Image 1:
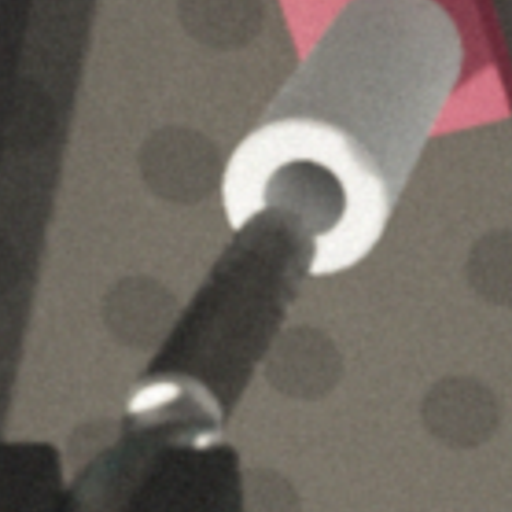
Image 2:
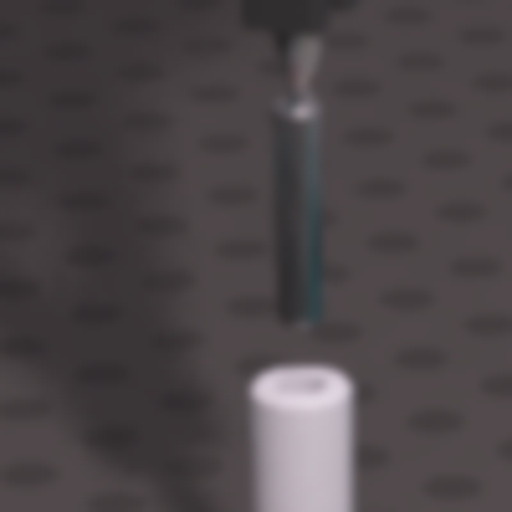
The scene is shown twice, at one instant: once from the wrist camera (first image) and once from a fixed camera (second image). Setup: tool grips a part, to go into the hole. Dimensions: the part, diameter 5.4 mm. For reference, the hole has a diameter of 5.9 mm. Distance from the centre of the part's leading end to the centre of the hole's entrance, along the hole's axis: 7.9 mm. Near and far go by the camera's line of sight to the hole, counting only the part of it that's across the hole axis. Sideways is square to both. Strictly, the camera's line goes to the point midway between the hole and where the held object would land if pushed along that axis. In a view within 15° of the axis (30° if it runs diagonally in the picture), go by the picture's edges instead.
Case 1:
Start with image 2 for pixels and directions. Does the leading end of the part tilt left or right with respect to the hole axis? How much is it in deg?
0°
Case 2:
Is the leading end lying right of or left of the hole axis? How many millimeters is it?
0.0 mm
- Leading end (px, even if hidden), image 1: (278, 242)
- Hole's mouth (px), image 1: (305, 198)
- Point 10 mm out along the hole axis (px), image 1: (271, 254)
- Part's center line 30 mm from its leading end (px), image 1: (149, 455)
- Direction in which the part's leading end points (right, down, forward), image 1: [0.04, -0.33, 0.94]
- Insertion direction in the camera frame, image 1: [0.04, -0.33, 0.94]
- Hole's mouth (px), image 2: (300, 385)
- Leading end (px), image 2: (300, 320)
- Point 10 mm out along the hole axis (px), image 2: (299, 303)
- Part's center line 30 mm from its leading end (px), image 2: (297, 70)
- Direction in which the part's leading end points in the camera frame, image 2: [-0.02, 0.96, 0.29]
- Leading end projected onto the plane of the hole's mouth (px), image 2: (300, 385)
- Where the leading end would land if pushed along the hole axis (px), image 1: (304, 198)
